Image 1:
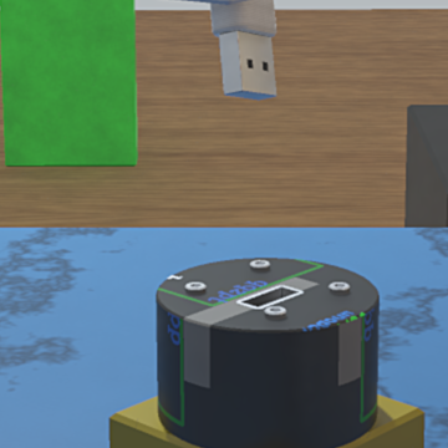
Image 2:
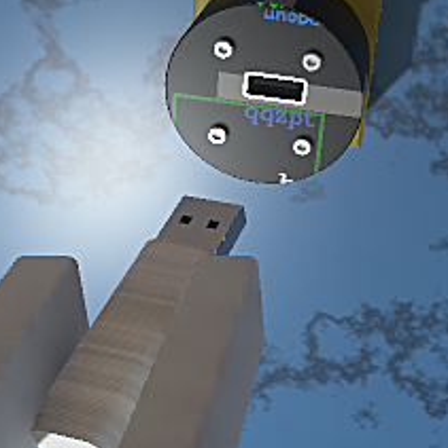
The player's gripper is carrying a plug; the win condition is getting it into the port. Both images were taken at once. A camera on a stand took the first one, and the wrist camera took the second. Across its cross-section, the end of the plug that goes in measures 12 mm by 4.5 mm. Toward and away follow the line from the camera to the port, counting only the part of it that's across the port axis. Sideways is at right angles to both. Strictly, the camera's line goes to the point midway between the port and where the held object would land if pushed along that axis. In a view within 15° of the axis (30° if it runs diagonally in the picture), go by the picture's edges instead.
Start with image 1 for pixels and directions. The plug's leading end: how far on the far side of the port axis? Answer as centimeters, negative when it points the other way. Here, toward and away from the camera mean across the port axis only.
0.90
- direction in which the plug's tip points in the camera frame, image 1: [0.09, 0.99, -0.14]
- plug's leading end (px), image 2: (215, 208)
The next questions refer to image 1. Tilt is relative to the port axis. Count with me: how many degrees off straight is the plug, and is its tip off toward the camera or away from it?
21 degrees, toward the camera.
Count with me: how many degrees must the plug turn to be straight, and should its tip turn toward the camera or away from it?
21 degrees, away from the camera.
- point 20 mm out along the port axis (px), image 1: (270, 197)
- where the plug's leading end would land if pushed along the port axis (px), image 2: (252, 121)
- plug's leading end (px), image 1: (250, 96)
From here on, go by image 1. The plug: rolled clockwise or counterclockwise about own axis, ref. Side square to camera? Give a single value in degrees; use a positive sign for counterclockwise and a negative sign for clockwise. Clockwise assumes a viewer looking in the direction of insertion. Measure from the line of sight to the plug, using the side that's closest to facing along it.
-33
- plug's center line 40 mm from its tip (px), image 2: (100, 397)
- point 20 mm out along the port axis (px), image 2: (259, 127)
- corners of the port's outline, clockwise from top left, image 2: (248, 74), (304, 82), (302, 101), (246, 94)
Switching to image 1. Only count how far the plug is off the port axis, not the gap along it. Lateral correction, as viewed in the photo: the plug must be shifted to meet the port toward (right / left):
Right
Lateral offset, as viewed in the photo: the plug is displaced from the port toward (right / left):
Left
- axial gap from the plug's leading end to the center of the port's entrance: 3.78 cm
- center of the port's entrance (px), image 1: (270, 297)
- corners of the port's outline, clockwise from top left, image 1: (239, 302), (281, 286), (299, 292), (258, 307)
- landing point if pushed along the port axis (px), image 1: (251, 282)
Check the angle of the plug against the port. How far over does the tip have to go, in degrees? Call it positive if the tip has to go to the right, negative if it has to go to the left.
-5°
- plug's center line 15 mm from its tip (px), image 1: (243, 20)
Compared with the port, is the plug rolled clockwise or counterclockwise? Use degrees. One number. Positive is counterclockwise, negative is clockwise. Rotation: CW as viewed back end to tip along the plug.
9
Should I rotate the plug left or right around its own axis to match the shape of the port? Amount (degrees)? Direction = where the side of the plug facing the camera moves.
left, 9°
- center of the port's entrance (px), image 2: (275, 88)
